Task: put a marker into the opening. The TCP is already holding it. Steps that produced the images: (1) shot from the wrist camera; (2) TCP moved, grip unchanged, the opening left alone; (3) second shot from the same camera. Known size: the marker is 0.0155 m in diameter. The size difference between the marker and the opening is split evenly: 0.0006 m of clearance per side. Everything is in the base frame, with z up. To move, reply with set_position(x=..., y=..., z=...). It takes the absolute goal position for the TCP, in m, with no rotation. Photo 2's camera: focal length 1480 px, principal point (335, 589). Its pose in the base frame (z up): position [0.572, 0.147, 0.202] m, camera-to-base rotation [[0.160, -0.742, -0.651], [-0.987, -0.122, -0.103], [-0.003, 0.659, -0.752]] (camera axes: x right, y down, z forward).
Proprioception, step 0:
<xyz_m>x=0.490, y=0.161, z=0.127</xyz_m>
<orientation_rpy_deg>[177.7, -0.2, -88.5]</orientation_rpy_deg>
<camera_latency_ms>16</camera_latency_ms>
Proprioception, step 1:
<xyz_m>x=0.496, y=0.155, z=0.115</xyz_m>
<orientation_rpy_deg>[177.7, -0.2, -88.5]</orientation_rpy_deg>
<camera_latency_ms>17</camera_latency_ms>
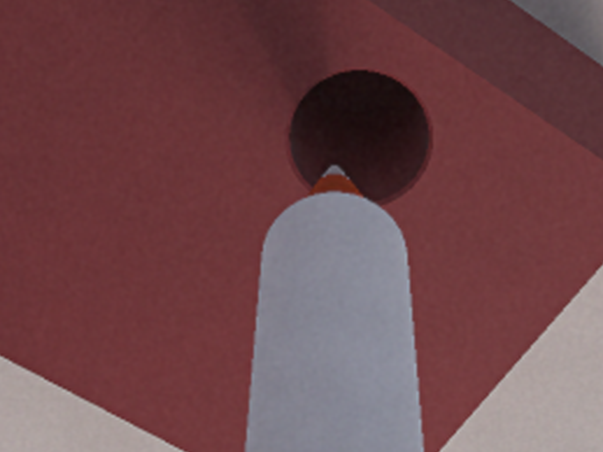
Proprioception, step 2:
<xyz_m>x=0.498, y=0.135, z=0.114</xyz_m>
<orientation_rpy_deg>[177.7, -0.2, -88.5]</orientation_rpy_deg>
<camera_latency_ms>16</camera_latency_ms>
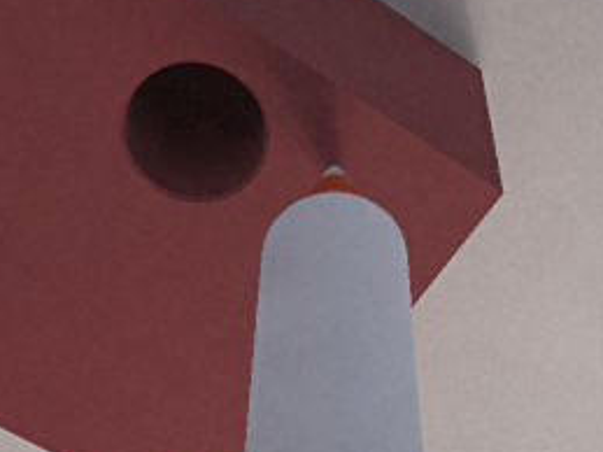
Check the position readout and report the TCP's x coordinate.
0.498
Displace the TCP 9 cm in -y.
set_position(x=0.498, y=0.045, z=0.114)
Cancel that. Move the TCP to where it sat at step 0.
set_position(x=0.490, y=0.161, z=0.127)
